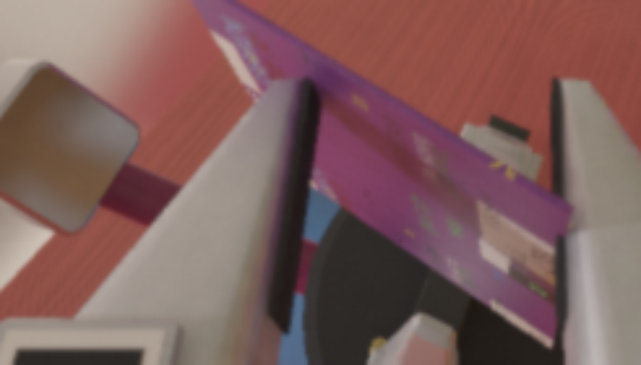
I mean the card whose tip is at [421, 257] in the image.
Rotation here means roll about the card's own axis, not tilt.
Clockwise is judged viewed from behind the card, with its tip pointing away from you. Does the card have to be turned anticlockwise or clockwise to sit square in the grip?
Anticlockwise
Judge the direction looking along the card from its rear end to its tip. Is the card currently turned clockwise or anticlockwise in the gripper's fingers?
Clockwise
